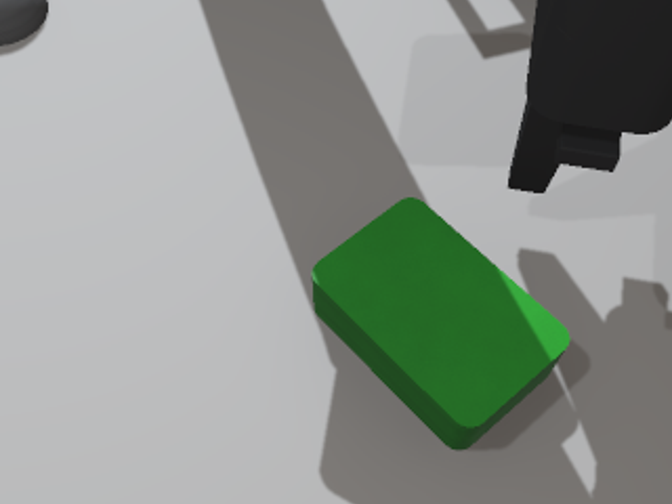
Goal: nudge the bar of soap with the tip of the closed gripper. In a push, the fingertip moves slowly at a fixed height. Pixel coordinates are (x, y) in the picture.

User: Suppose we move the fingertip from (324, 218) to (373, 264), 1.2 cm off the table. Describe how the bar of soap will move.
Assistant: It slides along with almost no turn.
